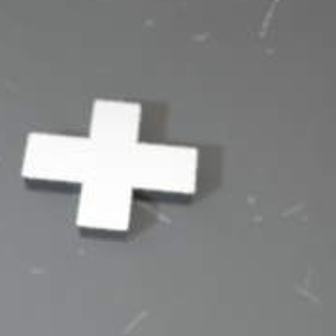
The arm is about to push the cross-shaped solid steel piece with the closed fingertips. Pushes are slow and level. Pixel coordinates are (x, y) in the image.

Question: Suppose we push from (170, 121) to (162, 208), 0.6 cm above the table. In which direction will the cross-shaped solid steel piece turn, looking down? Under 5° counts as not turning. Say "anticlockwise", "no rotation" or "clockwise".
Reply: clockwise
